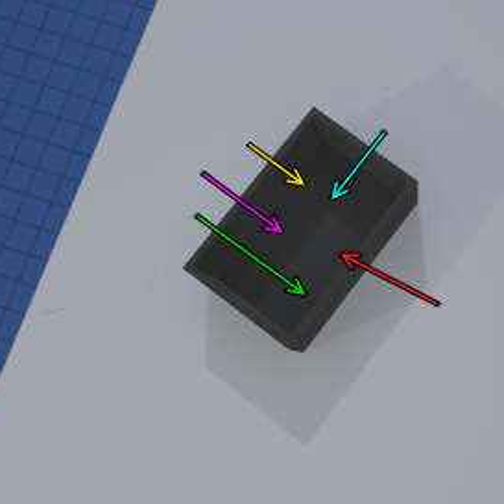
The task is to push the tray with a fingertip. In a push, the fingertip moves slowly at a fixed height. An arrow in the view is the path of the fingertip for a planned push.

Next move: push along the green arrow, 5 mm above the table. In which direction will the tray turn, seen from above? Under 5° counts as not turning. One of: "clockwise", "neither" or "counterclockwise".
counterclockwise

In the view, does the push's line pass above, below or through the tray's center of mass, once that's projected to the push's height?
Below it

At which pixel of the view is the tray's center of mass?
(309, 234)

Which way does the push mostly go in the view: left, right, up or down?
right

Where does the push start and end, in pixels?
From (197, 216) to (303, 293)
